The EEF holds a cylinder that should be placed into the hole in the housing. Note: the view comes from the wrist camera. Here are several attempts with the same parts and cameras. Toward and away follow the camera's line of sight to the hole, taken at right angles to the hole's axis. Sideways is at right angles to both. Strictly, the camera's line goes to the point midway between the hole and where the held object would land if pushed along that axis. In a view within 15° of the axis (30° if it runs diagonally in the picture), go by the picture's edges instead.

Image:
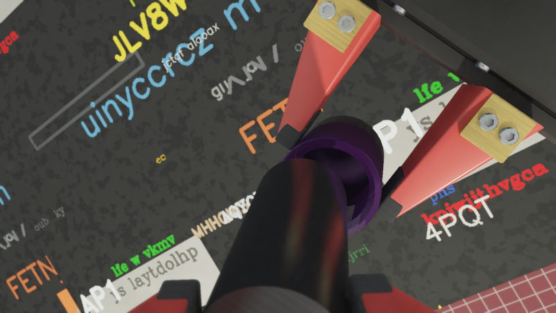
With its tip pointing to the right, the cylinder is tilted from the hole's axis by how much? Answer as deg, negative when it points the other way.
-8
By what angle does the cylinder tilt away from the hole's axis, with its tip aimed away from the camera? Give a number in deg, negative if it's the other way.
-2
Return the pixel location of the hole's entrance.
(327, 189)
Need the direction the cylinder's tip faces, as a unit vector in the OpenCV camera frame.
[0.13, -0.32, 0.94]

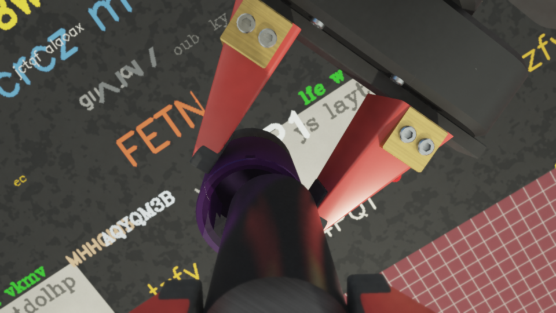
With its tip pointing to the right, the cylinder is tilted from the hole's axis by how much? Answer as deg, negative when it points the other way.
3
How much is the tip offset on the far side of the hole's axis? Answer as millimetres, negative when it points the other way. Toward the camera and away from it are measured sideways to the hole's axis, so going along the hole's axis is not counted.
1
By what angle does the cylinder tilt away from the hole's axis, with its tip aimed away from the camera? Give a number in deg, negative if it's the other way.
2
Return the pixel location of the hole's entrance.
(252, 212)
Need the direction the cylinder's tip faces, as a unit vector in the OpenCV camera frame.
[-0.02, -0.23, 0.97]

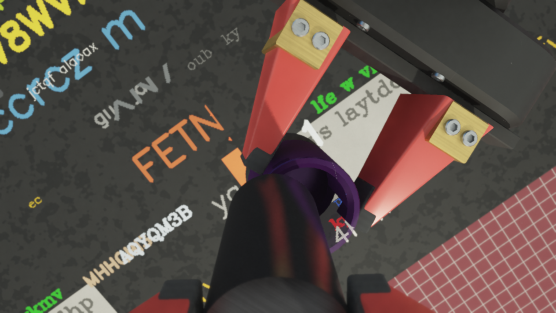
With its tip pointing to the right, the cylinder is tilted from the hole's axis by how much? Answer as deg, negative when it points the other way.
6
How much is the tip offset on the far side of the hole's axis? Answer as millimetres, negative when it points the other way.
-5
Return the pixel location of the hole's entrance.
(307, 210)
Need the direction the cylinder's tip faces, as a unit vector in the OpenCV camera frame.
[-0.02, -0.23, 0.97]

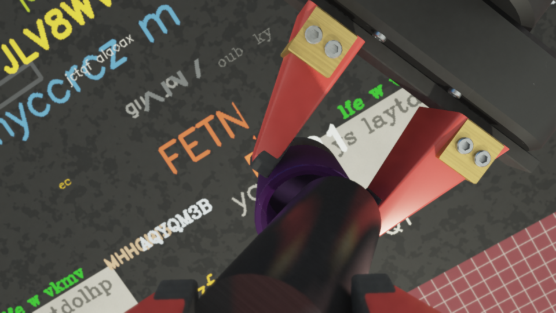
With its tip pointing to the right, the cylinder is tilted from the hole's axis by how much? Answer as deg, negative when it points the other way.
19
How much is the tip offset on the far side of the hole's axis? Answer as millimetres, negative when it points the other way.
0
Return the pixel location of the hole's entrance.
(309, 217)
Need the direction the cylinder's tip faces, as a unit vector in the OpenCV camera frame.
[0.32, -0.22, 0.92]

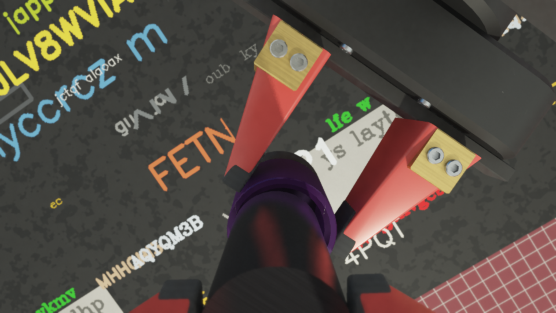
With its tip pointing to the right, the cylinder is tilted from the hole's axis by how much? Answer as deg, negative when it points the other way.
0
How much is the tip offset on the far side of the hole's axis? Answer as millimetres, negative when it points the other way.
-1
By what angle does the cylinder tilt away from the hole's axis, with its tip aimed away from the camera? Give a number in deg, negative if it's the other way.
4
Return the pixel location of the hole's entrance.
(281, 231)
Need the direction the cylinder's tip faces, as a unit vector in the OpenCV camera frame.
[0.00, -0.12, 0.99]
